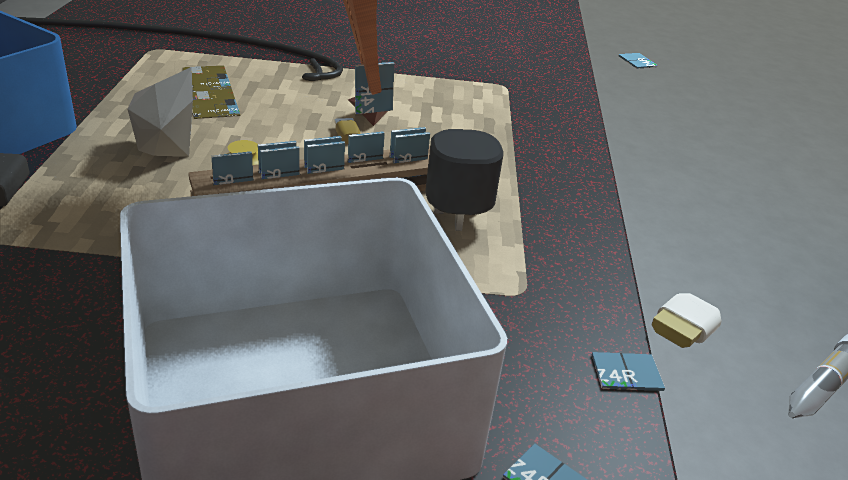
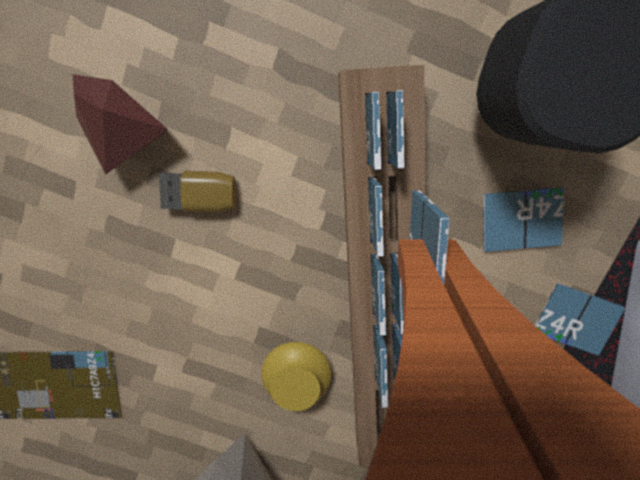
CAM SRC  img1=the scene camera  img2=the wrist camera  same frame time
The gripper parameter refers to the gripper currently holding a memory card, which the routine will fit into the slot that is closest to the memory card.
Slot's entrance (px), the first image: (369, 165)
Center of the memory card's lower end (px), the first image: (374, 111)
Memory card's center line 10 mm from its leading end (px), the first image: (374, 97)
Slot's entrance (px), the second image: (393, 209)
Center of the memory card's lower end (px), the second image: (413, 230)
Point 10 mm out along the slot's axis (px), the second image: (397, 214)
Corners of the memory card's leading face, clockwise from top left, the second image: (412, 190), (419, 190), (414, 269), (407, 269)
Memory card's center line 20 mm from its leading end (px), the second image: (429, 252)
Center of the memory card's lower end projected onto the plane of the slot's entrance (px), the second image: (393, 205)
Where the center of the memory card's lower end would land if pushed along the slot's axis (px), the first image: (370, 165)
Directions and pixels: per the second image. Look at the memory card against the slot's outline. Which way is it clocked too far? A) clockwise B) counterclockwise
A
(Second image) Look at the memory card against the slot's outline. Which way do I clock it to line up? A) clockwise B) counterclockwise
B
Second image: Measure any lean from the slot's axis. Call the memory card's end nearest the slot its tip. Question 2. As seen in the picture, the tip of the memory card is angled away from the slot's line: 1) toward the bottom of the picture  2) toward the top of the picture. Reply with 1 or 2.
2
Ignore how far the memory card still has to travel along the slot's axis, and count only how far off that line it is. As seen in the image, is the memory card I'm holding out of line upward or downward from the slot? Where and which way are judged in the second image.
upward
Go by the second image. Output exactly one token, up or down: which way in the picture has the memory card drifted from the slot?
up
